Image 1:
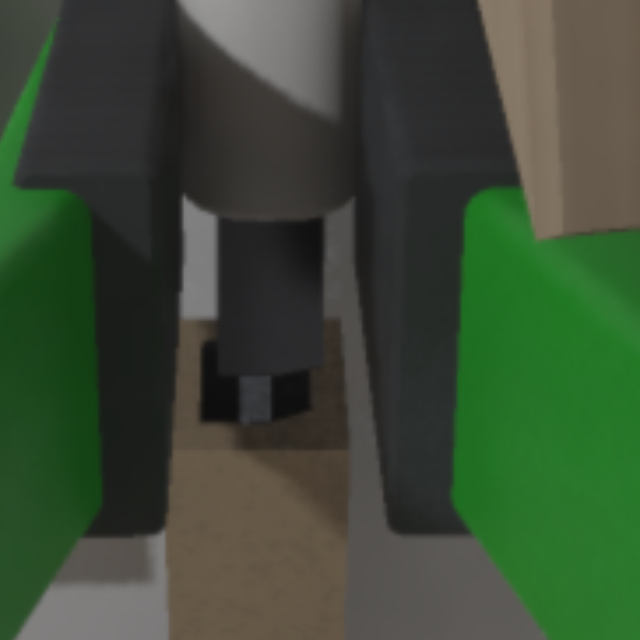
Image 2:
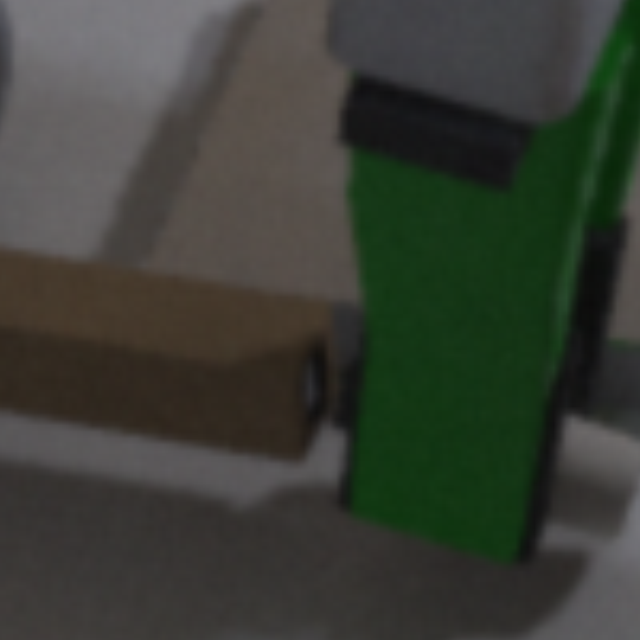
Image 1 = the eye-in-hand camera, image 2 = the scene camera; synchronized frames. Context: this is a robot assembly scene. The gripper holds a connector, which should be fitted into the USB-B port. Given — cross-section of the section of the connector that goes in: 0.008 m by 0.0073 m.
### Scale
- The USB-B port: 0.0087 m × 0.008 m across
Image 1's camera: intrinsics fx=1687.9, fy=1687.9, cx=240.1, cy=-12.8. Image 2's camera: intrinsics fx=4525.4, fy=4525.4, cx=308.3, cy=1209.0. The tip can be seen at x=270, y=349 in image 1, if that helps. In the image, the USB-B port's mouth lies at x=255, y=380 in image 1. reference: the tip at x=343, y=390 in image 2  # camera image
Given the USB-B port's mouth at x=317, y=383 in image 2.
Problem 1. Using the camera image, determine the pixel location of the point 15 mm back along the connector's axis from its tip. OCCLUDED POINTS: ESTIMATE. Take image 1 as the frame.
x=269, y=150

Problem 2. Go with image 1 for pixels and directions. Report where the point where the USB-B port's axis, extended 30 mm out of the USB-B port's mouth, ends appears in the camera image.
x=254, y=22

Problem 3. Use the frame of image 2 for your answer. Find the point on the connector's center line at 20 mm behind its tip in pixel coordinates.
x=507, y=449

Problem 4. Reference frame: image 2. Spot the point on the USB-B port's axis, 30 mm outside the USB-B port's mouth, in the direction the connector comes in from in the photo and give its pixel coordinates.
x=569, y=426

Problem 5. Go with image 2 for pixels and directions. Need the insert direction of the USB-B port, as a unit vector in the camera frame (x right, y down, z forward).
[-0.95, -0.21, 0.24]

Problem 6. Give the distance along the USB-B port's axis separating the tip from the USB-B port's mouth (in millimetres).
3.6

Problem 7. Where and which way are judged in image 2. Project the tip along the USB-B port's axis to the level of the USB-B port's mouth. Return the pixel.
x=314, y=384

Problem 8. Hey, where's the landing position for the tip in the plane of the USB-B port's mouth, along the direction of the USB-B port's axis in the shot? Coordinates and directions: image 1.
x=269, y=387

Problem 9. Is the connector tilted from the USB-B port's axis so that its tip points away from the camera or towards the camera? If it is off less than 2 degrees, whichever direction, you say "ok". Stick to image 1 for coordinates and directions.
towards

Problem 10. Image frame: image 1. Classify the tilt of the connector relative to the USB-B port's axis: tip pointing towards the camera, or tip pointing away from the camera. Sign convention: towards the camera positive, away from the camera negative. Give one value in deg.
+14
